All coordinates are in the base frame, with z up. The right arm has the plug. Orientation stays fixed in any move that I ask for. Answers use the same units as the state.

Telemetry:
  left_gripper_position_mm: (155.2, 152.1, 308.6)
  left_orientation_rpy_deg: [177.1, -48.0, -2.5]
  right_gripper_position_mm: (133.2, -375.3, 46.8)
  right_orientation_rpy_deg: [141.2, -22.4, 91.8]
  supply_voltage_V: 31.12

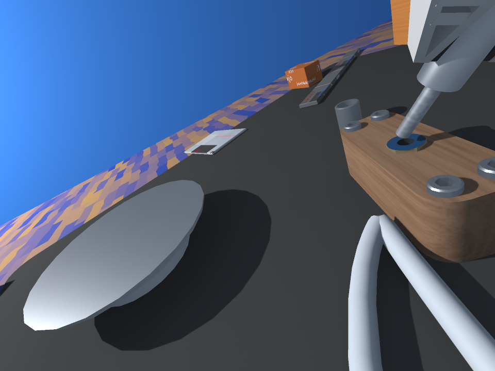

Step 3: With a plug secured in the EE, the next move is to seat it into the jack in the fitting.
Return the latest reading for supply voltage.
31.12 V
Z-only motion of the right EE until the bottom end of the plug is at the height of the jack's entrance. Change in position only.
(0.0, 0.0, -3.0)
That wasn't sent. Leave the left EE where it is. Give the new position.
(155.2, 152.1, 308.6)
